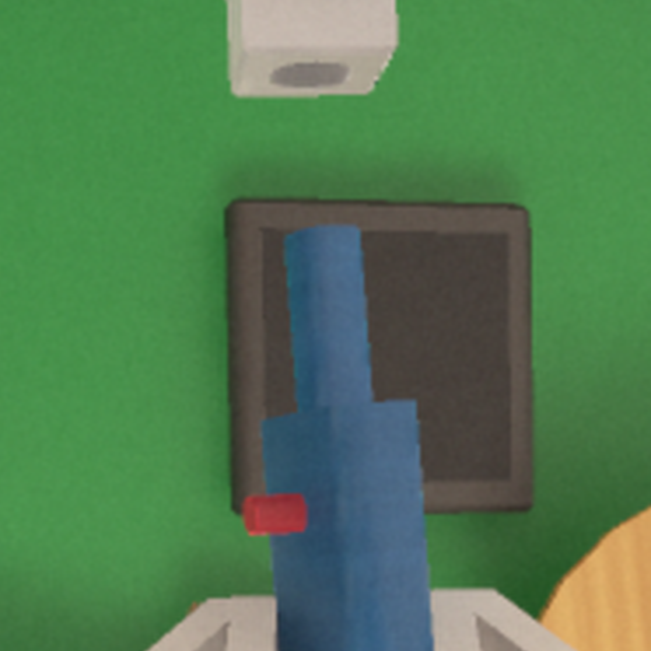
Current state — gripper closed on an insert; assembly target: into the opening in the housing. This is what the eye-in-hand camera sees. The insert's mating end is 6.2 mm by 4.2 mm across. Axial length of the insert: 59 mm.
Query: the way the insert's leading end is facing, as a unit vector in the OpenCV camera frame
[-0.08, -0.99, -0.07]
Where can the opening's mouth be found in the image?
[310, 76]
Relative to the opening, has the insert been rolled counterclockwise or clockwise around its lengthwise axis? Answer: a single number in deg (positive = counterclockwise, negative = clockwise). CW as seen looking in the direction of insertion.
-16
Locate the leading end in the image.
[321, 232]
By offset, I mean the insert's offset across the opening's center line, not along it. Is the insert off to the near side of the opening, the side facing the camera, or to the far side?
near
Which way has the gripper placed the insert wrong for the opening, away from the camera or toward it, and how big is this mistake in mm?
Toward the camera, 2 mm.
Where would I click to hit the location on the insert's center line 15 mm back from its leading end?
[339, 462]
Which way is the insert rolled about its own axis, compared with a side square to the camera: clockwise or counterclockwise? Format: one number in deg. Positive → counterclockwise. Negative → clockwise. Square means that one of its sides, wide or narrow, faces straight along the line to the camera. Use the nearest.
-23
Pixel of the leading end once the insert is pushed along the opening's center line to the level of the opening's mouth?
[314, 69]
